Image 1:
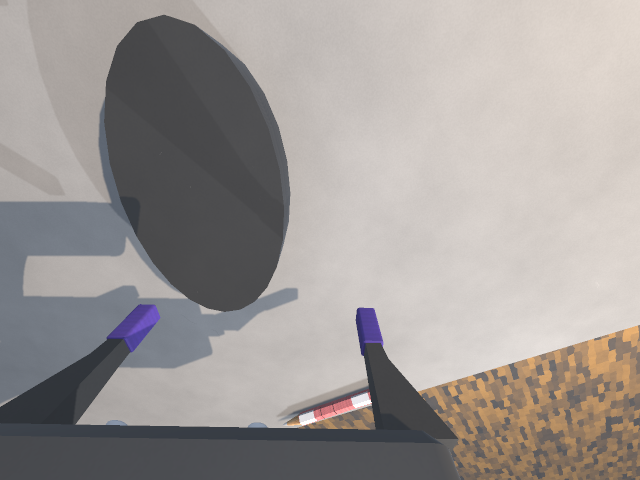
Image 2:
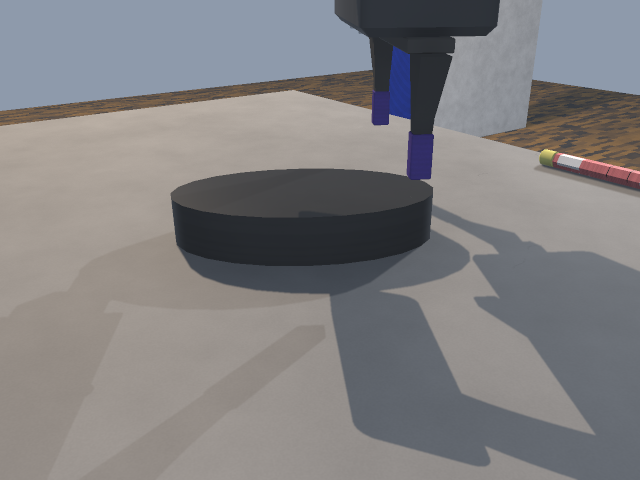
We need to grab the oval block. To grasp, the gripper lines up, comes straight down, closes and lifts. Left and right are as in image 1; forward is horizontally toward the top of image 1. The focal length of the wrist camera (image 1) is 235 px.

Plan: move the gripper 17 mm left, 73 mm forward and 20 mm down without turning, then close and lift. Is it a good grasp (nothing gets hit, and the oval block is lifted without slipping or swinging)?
Yes

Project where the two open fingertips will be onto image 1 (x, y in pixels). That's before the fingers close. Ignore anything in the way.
(95, 155) and (322, 158)

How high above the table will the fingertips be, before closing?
20 mm
